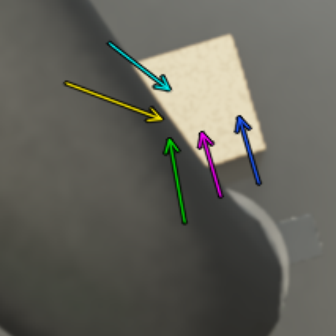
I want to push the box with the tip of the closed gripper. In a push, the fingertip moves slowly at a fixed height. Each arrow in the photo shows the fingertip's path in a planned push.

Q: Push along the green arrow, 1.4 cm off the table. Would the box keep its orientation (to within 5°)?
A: No
